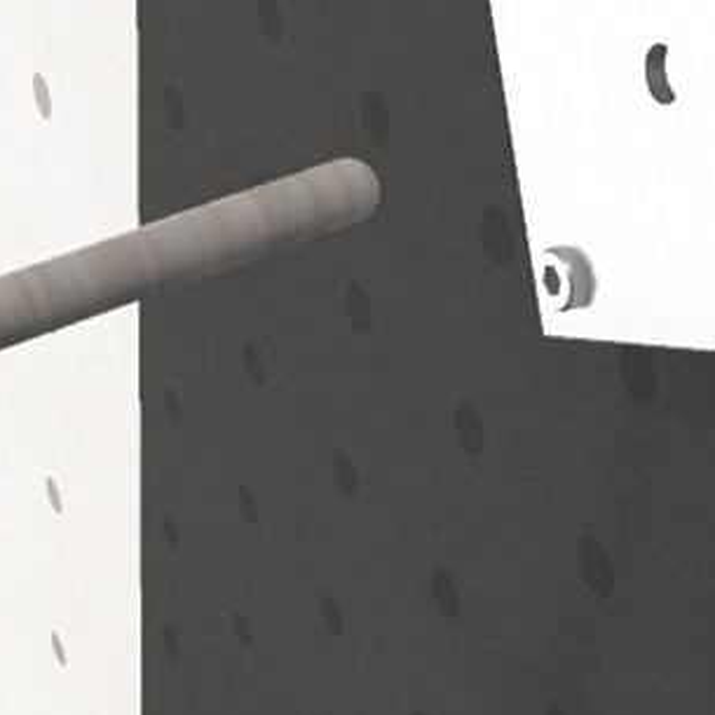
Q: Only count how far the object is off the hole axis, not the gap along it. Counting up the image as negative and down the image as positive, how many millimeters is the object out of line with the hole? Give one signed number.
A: +2.8 mm
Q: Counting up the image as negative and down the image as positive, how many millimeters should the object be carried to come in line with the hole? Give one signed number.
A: -2.8 mm
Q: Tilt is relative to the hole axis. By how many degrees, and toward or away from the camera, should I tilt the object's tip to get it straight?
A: 4 degrees, toward the camera.
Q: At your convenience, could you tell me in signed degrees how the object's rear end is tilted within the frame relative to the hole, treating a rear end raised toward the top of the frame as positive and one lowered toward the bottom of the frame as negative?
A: -5°
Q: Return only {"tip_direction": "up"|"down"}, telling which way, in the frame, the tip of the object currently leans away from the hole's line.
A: {"tip_direction": "up"}
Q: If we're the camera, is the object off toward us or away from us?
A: away from us
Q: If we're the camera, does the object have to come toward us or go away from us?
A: toward us
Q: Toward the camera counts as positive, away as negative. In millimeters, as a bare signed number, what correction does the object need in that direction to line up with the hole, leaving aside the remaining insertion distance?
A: 0.9
